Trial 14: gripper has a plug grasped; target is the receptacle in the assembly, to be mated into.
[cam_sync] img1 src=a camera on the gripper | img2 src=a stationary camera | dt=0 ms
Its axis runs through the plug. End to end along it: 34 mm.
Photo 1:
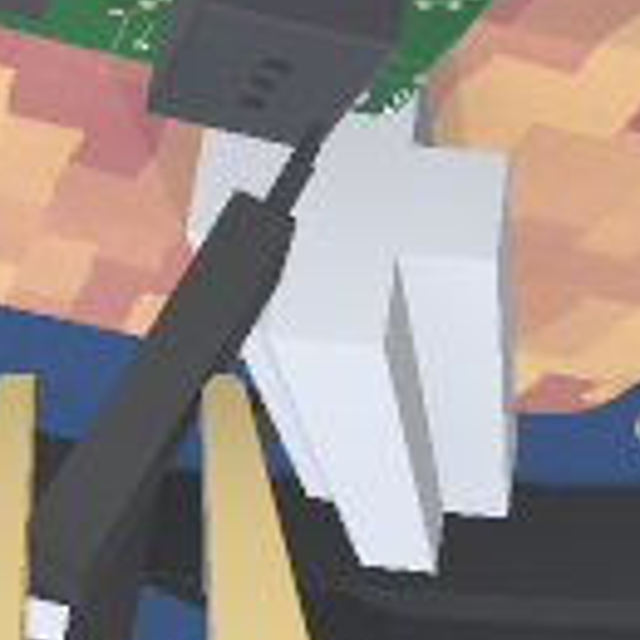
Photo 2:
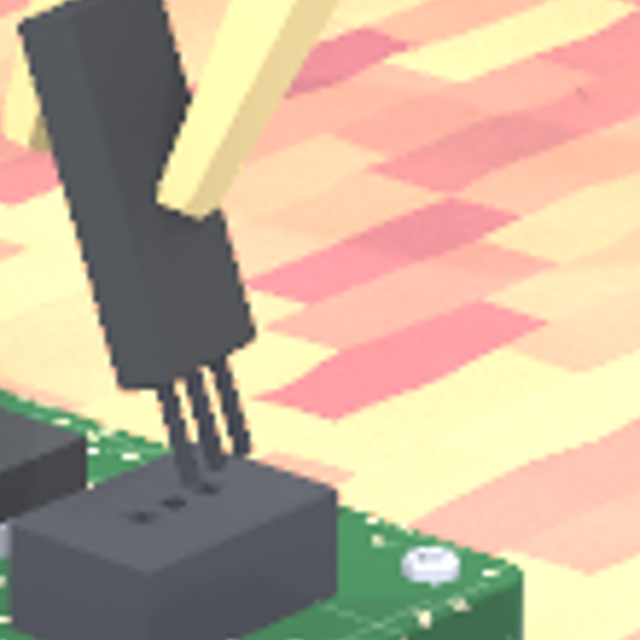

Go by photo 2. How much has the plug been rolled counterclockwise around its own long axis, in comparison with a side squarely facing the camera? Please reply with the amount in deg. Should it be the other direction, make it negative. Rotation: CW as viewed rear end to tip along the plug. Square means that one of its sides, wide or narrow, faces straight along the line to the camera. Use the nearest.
-35
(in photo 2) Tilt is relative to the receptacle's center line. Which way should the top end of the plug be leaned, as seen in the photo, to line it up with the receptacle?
Right
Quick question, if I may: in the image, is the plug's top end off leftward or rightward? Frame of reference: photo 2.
It is off 16° leftward.
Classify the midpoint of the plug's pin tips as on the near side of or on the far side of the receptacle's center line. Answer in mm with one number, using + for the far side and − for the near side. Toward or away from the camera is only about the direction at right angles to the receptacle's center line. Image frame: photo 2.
-2.7
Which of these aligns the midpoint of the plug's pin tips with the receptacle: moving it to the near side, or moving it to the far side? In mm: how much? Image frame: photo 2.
far side, 2.7 mm
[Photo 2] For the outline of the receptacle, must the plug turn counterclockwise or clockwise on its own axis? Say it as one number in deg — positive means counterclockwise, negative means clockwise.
-10
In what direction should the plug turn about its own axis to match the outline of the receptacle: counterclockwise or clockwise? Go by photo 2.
clockwise
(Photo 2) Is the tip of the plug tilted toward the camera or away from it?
toward
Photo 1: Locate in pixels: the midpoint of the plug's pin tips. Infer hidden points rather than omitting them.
(312, 146)
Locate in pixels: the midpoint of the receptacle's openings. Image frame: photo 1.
(263, 85)
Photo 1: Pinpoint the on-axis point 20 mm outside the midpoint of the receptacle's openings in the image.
(215, 363)
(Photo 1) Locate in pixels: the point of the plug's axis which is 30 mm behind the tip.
(84, 520)
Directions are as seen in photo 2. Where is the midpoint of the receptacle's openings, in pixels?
(174, 501)
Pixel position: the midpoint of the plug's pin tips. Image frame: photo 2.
(218, 468)
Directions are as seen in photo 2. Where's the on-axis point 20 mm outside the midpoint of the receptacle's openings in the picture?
(176, 233)
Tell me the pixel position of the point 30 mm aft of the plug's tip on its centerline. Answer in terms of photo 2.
(102, 55)
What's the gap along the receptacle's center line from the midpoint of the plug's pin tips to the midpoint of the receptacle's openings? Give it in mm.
3.6 mm
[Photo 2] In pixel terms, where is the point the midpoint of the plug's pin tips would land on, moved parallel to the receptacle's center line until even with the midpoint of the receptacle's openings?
(218, 516)
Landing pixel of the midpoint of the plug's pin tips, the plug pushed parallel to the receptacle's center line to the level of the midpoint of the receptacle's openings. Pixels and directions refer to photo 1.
(320, 98)
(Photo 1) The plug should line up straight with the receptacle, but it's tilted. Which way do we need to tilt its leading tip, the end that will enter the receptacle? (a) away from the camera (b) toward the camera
b
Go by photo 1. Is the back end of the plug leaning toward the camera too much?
Yes
